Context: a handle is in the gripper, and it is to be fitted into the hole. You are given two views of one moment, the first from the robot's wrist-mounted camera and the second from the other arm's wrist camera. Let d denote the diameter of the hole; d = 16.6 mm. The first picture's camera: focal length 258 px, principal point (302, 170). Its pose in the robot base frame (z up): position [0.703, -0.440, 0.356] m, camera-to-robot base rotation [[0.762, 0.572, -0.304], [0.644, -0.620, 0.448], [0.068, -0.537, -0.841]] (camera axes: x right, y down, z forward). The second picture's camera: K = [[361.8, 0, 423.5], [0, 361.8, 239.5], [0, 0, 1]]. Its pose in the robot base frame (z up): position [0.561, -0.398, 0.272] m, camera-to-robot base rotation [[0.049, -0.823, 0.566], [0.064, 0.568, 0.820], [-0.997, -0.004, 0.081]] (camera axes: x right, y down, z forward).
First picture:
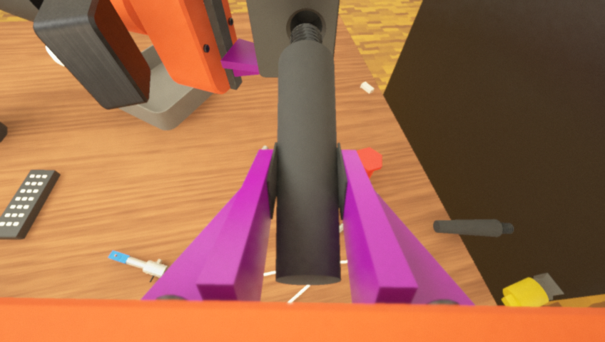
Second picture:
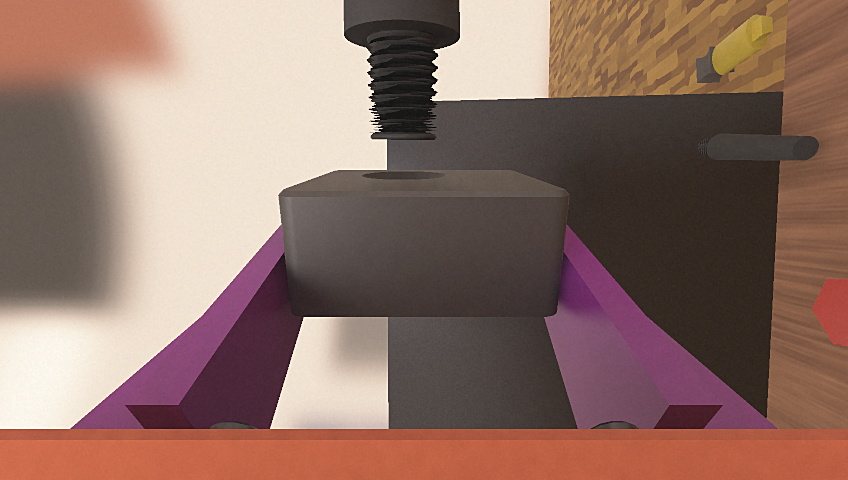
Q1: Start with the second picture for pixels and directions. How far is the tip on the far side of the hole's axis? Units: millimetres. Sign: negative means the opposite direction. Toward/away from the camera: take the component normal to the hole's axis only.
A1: 0.0
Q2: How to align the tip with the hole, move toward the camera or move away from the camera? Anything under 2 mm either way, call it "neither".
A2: neither
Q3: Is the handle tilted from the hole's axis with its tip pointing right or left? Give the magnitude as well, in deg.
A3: 0°
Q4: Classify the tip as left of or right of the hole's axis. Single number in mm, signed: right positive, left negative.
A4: -0.1
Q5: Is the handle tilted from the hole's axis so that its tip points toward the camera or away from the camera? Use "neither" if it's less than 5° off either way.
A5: neither
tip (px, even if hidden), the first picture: (306, 38)
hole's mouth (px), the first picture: (306, 29)
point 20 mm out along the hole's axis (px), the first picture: (306, 53)
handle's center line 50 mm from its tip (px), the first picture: (306, 113)
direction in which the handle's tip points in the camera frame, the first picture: [0.00, -0.85, 0.52]
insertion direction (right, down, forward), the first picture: [0.01, -0.85, 0.52]
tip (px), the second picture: (403, 139)
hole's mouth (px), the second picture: (404, 175)
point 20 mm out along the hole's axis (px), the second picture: (403, 85)
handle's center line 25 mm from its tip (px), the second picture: (402, 19)
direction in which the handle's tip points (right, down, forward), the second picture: [0.00, 0.96, 0.26]
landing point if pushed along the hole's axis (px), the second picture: (404, 175)
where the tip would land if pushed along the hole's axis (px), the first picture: (306, 29)
